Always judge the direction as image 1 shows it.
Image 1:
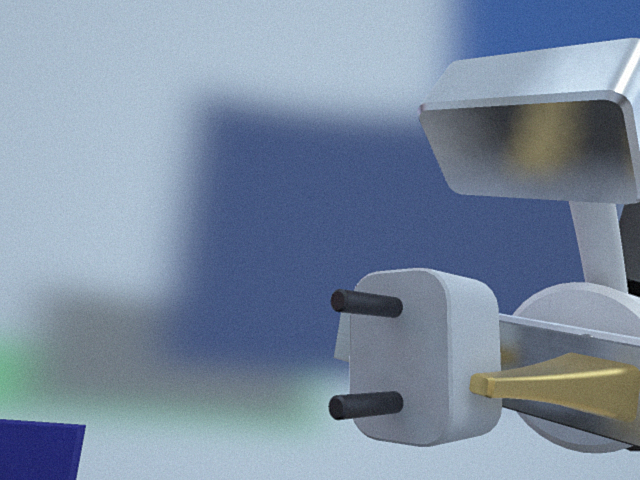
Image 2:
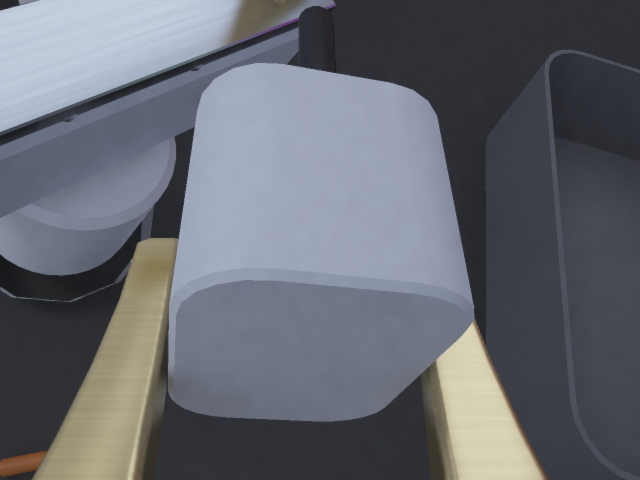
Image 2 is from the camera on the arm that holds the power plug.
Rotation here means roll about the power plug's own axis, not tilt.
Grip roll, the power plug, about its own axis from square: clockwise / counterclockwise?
counterclockwise
